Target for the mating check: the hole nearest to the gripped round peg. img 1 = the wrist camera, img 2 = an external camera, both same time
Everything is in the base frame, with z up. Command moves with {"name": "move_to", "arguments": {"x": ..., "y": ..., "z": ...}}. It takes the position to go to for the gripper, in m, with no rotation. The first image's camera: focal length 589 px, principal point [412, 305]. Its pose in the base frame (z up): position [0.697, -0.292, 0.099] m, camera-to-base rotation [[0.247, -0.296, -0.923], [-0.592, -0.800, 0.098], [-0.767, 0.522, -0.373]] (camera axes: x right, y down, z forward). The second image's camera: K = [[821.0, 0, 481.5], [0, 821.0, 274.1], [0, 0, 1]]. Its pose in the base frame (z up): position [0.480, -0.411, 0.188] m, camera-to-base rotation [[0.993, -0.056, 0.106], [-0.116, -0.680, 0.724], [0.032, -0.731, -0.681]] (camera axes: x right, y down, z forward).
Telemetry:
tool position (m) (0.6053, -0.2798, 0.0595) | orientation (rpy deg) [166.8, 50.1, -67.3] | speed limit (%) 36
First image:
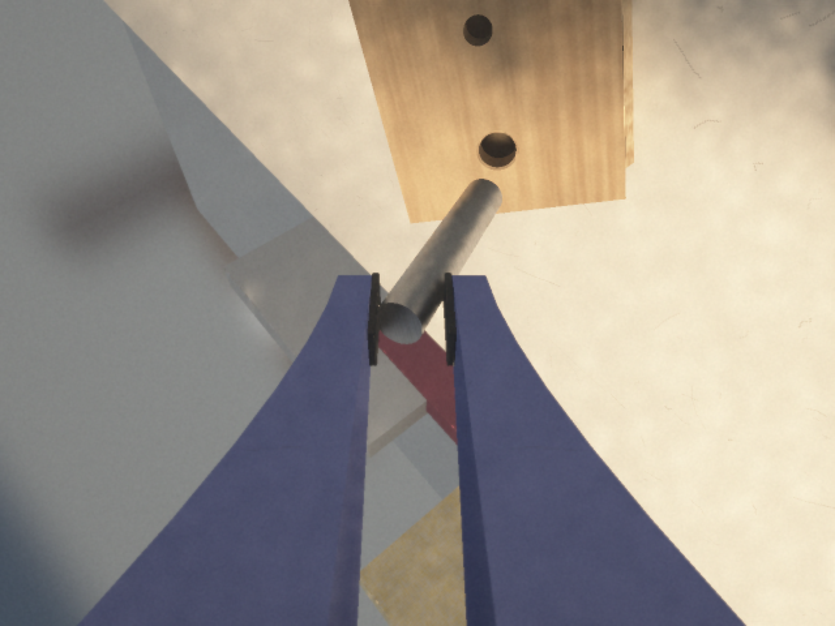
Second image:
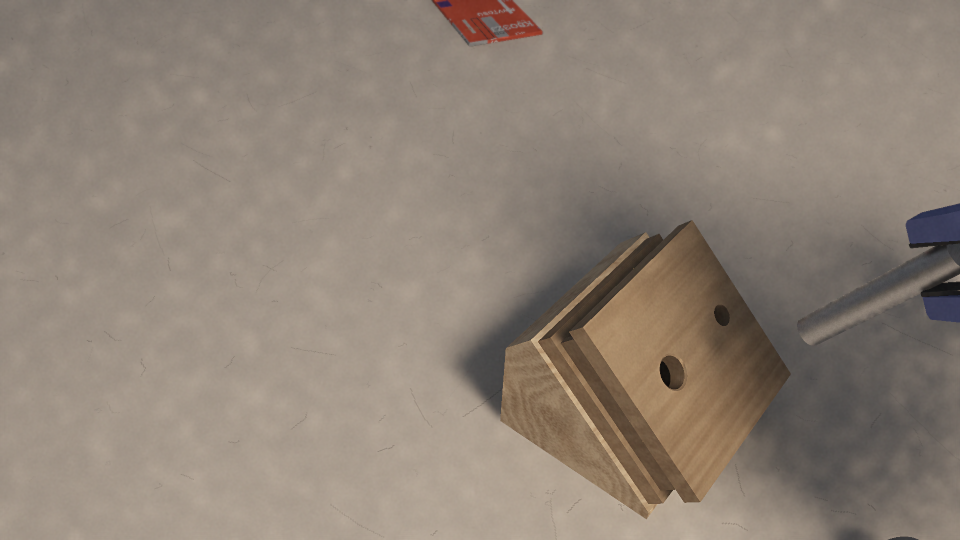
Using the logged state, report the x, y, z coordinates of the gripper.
(0.6053, -0.2798, 0.0595)
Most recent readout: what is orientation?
[166.8, 50.1, -67.3]
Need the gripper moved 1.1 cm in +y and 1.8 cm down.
{"name": "move_to", "arguments": {"x": 0.6053, "y": -0.2688, "z": 0.0415}}
